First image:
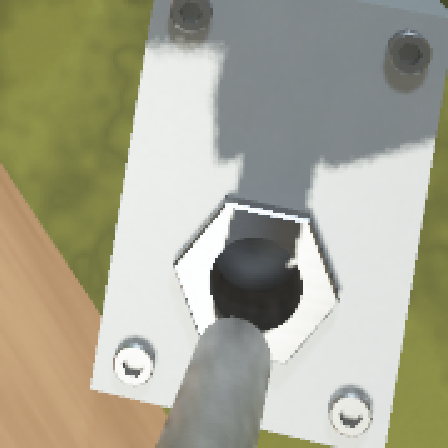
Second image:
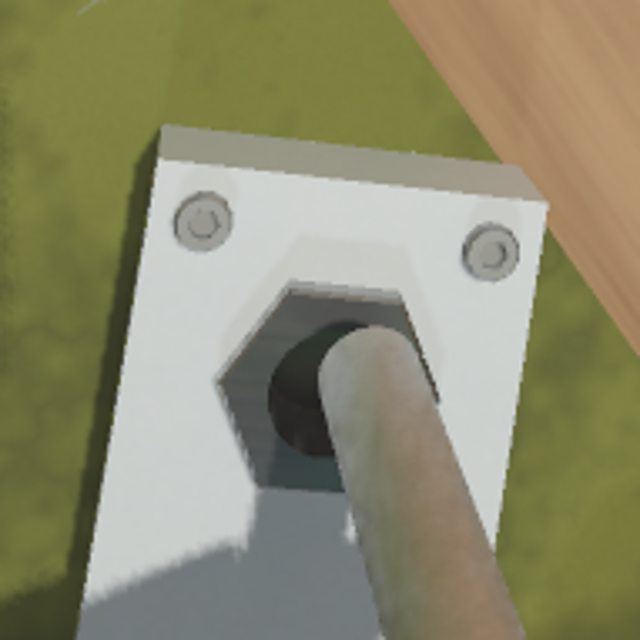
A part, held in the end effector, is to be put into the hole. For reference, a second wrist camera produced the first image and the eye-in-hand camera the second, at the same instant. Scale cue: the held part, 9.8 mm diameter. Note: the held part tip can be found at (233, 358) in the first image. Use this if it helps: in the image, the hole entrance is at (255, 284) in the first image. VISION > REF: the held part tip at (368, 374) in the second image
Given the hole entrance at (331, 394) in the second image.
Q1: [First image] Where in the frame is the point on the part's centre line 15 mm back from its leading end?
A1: (220, 402)

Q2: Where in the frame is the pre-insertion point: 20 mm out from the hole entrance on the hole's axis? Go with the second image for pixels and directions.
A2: (351, 492)

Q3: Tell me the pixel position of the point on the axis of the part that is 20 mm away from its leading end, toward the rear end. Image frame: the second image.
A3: (413, 513)

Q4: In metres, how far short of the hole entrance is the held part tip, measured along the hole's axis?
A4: 0.0091 m

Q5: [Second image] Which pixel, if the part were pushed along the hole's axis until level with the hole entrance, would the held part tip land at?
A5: (358, 337)

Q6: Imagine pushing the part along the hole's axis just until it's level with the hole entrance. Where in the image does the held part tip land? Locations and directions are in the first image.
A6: (235, 323)

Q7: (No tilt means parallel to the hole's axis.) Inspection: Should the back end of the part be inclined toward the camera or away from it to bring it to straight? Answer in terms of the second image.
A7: The back end should be inclined 10° toward the camera.

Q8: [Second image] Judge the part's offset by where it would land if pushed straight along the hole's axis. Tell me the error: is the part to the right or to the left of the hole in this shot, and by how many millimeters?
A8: To the right, 4.0 millimeters

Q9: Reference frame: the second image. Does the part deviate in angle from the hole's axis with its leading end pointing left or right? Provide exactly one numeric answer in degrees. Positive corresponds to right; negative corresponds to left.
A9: -2

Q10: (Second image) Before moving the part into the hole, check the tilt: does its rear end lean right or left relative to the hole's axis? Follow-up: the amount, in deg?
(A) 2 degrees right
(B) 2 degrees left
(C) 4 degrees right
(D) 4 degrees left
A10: A

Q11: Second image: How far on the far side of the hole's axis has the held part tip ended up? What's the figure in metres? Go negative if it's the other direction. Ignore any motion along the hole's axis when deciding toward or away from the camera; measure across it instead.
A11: -0.0047

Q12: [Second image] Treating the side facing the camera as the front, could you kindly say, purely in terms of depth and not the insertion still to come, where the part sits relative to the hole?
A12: In front of it

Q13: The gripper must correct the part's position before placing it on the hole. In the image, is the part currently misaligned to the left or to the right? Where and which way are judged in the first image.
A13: To the left
